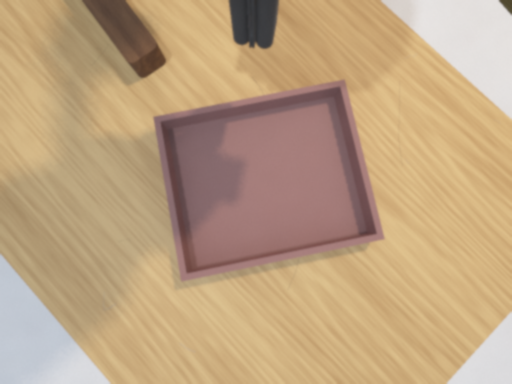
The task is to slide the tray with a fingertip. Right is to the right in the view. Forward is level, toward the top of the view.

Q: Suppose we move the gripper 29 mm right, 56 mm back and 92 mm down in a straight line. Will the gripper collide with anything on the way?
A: Yes
